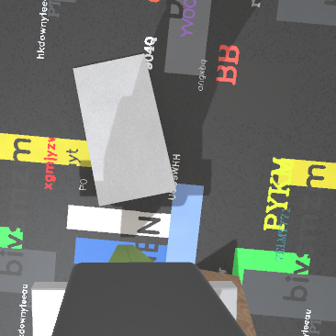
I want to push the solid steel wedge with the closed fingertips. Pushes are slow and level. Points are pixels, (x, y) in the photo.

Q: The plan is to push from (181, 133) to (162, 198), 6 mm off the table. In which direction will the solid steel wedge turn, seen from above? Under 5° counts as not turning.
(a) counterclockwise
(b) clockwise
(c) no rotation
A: b
